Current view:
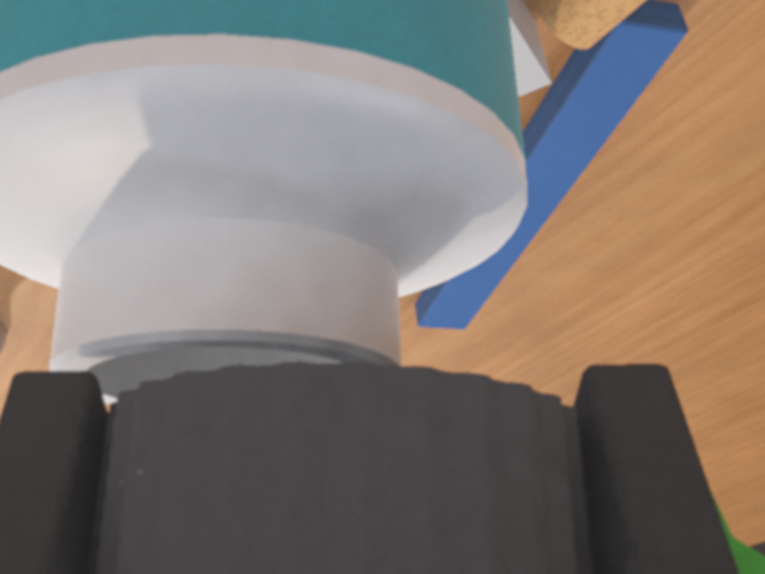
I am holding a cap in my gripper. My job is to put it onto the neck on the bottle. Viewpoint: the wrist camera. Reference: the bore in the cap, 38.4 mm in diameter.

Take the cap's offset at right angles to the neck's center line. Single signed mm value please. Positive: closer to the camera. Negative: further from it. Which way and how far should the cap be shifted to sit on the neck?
-10.7
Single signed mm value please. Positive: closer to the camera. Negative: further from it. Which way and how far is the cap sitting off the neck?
10.7
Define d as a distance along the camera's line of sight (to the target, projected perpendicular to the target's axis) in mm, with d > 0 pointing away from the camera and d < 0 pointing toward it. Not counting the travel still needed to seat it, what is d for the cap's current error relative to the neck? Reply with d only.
-10.7
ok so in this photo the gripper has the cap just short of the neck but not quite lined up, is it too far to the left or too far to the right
too far to the right
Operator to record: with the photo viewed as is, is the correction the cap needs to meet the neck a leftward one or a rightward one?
Leftward
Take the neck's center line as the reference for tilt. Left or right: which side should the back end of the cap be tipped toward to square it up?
Right
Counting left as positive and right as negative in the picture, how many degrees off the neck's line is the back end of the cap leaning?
2°
